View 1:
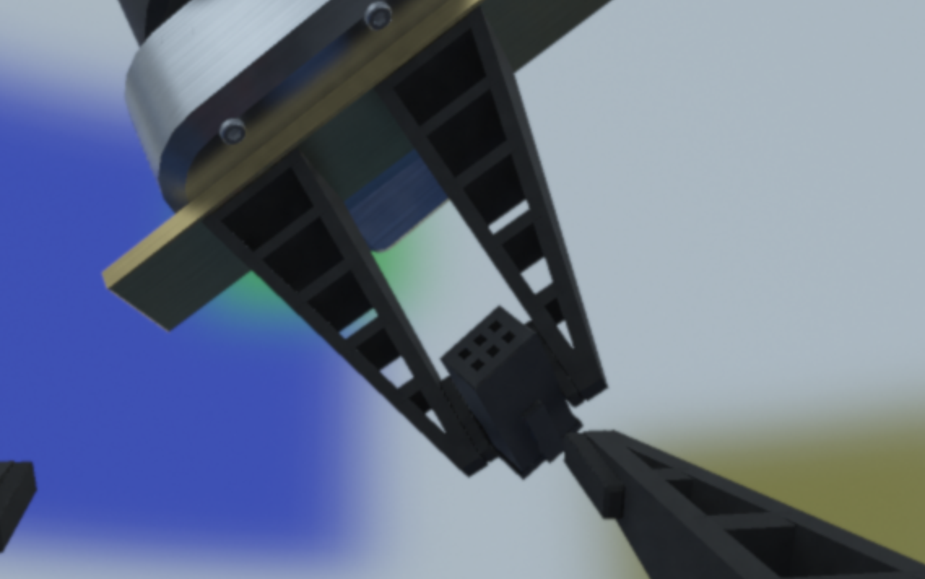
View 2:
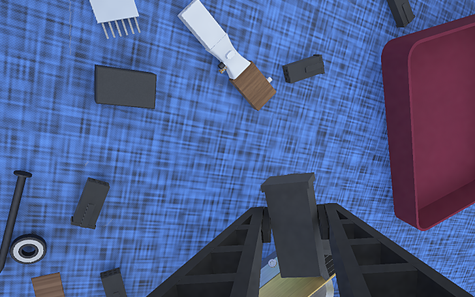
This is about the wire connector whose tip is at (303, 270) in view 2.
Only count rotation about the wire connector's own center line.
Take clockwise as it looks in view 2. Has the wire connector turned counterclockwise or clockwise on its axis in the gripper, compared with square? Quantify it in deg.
14.6° clockwise
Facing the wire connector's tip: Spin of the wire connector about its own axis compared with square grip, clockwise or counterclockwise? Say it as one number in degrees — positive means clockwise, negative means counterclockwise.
-14.6
